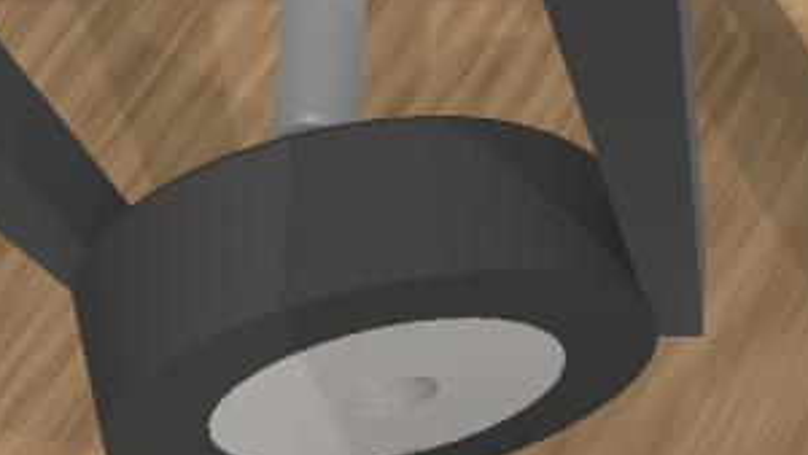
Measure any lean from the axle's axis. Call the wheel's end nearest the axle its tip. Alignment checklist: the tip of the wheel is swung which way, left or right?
left

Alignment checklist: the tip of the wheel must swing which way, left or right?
right

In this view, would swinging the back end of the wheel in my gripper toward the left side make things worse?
No

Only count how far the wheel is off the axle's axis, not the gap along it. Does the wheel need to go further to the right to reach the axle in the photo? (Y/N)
N

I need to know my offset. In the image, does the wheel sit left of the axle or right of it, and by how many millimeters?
Right of it, 3.6 mm

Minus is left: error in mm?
3.6 mm

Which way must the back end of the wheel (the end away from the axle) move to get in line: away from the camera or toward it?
Toward it

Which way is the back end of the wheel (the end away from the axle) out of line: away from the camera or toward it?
Away from the camera

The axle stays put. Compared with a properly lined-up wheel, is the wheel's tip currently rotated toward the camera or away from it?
The tip is rotated 7.3° toward the camera.

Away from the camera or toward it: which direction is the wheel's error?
Toward the camera.

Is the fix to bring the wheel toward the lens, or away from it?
Away from the lens, 1.4 mm.
